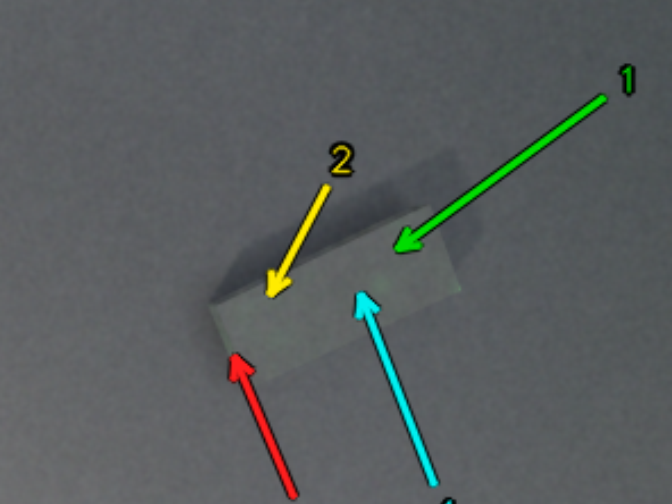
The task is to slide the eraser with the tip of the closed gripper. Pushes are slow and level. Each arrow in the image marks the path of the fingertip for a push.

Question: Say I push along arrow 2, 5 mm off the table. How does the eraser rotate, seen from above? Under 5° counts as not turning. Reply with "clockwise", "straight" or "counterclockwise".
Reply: counterclockwise
